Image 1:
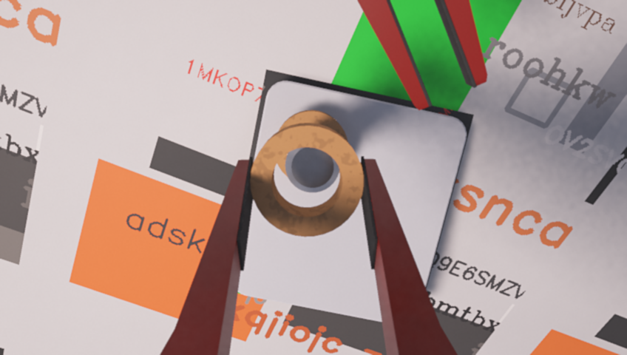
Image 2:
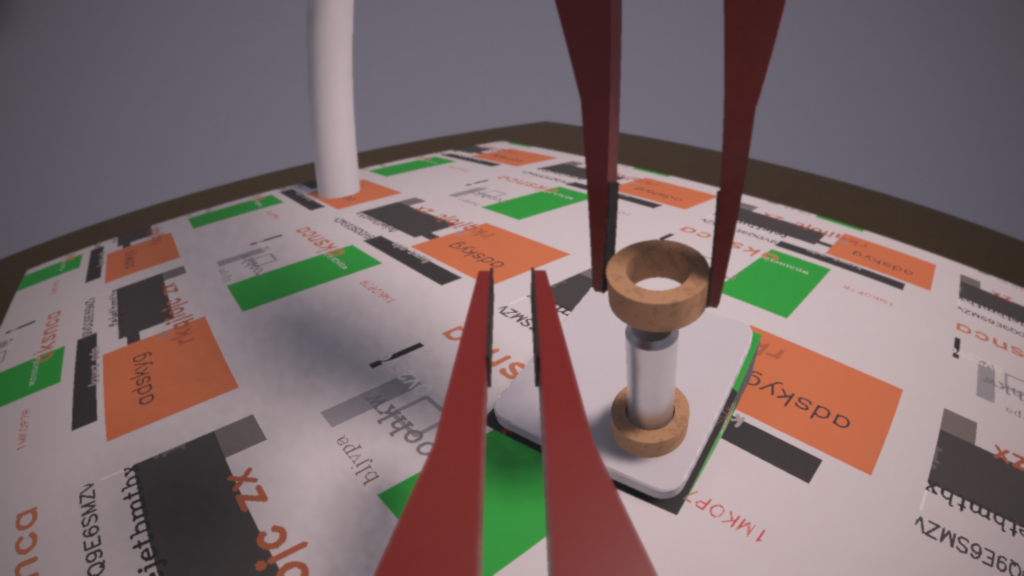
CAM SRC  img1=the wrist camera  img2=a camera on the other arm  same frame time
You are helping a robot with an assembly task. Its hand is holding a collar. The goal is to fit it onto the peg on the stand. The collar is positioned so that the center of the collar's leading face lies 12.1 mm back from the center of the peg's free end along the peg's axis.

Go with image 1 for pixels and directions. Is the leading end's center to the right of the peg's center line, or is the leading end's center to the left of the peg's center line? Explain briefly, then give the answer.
Leading end at (307, 175), peg at (312, 167)
Gap along the axis ≈ 12.1 mm
Pushed straight on, it lands at (306, 168)
Its miss has a component of 5.8 px to the left
Scale that way ≈ 3.26 px/mm
Offset = 5.8 / 3.26 = 1.8 mm
Answer: Left
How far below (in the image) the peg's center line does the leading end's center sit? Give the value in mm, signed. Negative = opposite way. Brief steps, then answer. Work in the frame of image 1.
Leading end at (307, 175), peg at (312, 167)
Gap along the axis ≈ 12.1 mm
Pushed straight on, it lands at (306, 168)
Its miss has a component of 1.0 px toward the bottom of the picture
Scale that way ≈ 3.22 px/mm
Offset = 1.0 / 3.22 = 0.3 mm
Answer: 0.3
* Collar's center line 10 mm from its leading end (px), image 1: (307, 182)
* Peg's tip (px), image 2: (652, 326)
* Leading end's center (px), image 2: (658, 297)
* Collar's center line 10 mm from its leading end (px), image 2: (658, 270)
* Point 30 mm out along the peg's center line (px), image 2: (651, 247)
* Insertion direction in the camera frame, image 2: [0.17, 0.77, 0.62]
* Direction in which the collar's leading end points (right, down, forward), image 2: [0.17, 0.77, 0.62]
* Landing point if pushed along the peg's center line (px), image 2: (657, 326)
